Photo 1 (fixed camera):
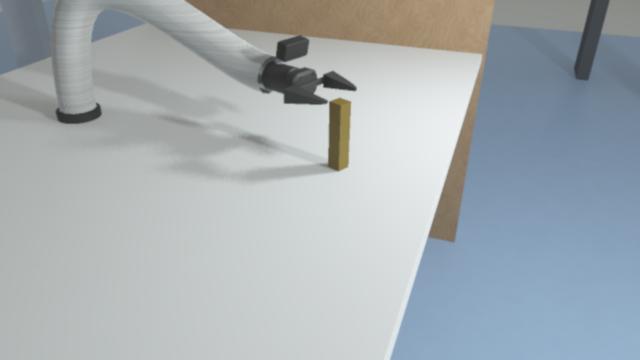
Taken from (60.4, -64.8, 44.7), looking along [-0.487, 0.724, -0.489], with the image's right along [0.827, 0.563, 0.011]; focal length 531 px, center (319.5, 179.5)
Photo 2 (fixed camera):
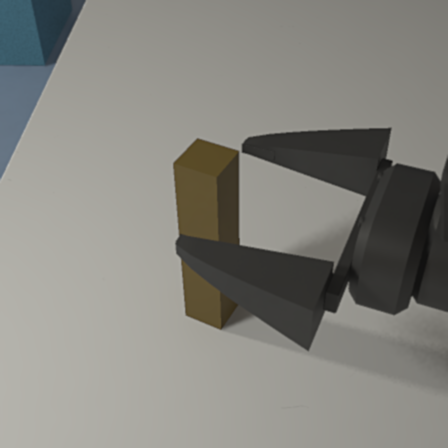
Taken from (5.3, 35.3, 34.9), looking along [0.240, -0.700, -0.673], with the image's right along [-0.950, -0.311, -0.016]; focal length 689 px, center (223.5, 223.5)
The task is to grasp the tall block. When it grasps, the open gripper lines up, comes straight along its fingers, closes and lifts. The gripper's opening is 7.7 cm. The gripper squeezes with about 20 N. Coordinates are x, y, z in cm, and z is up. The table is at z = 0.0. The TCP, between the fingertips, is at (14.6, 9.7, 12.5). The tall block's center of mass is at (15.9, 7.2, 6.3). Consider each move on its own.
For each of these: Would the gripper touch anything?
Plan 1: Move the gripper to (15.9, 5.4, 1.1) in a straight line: Yes
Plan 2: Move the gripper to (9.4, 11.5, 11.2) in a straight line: No
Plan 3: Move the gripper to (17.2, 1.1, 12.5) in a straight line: Yes
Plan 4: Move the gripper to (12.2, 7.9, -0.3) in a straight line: Yes
